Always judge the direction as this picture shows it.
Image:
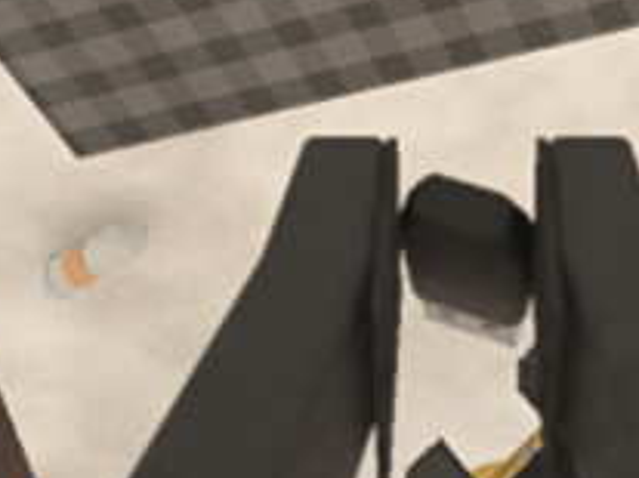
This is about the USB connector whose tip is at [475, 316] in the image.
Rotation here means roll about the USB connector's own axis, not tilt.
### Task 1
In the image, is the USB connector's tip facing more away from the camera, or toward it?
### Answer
away
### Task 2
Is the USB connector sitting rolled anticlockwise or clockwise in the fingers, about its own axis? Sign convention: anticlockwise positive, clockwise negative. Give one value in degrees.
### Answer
-18
